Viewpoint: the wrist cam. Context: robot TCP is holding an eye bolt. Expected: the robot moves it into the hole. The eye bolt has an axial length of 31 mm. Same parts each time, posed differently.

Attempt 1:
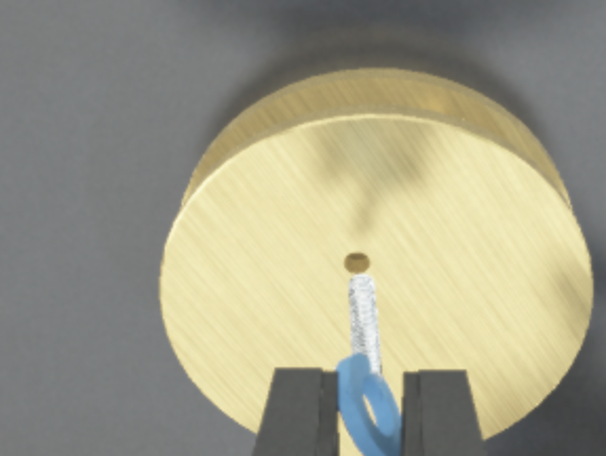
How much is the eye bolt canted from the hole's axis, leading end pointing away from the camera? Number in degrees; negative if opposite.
-4
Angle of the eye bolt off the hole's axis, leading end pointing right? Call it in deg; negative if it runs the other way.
-4
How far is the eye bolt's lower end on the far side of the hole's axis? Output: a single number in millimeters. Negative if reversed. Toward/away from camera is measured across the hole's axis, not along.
-1.7

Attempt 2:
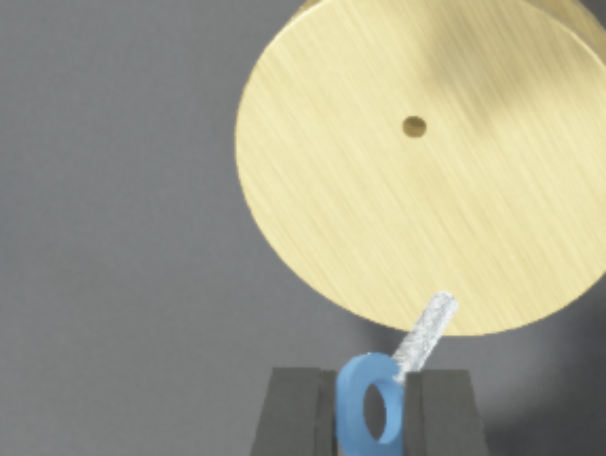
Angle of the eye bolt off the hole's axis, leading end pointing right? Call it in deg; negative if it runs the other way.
13
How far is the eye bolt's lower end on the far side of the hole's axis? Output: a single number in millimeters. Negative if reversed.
12.5

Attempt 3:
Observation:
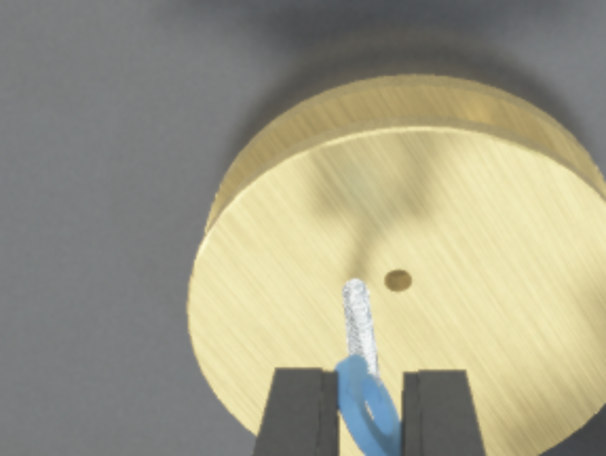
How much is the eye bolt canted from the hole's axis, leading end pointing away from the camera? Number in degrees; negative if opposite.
0
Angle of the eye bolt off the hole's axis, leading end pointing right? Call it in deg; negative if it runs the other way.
-6
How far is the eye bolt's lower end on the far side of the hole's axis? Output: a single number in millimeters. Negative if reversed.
1.3

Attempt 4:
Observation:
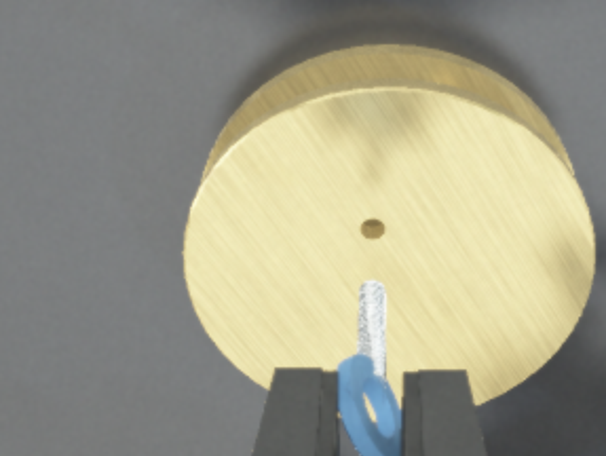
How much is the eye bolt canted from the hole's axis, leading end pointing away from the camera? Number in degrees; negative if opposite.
0
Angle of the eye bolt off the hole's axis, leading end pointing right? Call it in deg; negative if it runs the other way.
0
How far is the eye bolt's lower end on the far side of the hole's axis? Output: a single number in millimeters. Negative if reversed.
0.0

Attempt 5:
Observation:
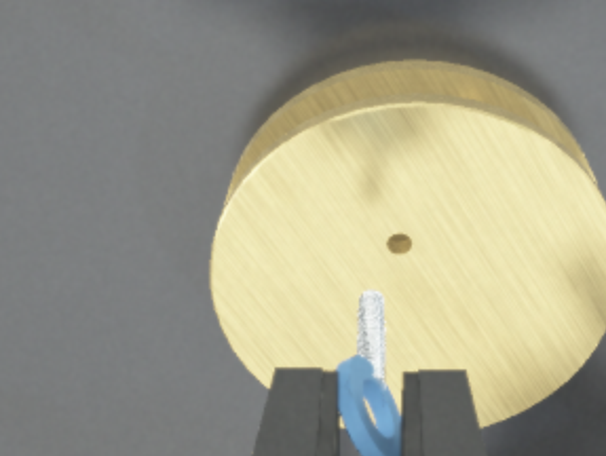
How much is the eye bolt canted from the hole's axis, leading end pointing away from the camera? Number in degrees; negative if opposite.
3
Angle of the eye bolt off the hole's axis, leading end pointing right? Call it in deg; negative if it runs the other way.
0
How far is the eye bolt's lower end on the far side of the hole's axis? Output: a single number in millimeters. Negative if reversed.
-0.4

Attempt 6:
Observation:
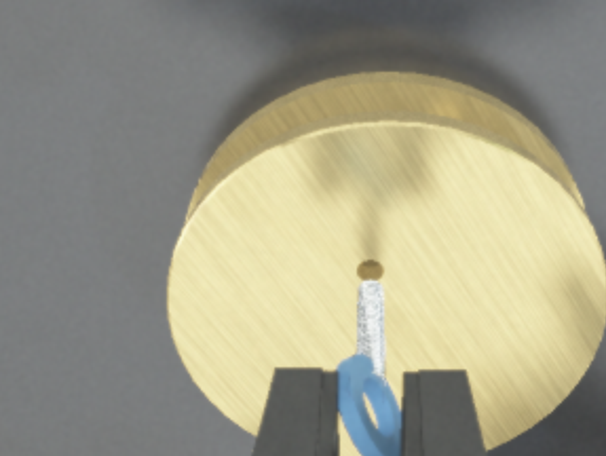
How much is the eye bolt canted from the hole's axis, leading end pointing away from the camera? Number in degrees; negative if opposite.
0
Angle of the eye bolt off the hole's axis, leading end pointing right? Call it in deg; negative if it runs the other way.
0
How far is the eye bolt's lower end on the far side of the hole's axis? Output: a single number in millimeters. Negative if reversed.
0.0

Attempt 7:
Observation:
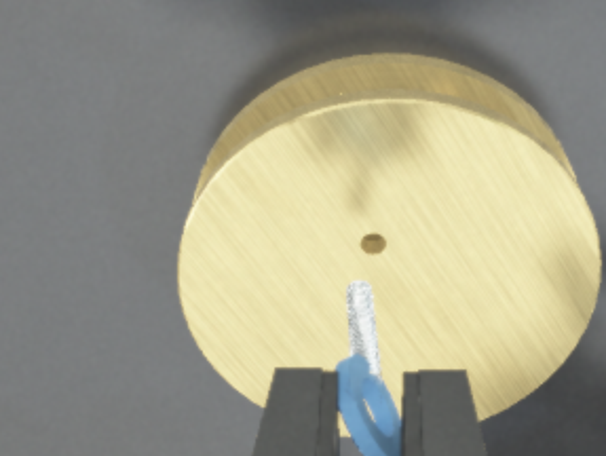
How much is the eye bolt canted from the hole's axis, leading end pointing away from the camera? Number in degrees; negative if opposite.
0
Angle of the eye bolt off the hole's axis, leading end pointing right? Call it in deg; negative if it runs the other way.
-3
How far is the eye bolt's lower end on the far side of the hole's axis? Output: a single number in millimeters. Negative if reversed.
0.2

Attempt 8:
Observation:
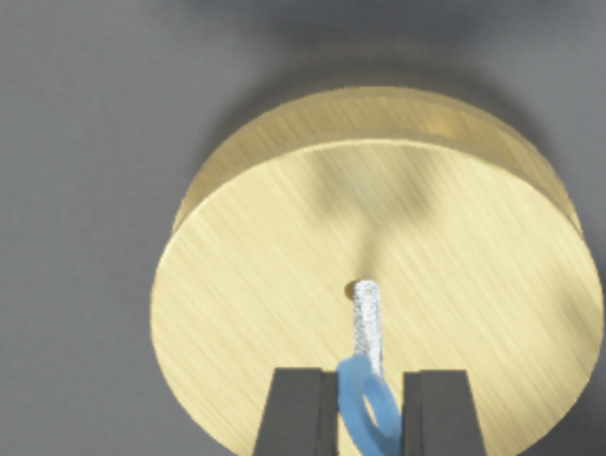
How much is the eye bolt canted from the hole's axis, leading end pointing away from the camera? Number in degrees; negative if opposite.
0
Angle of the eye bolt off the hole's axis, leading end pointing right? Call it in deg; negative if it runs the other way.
-2
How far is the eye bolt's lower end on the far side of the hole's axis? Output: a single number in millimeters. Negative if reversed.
-0.4
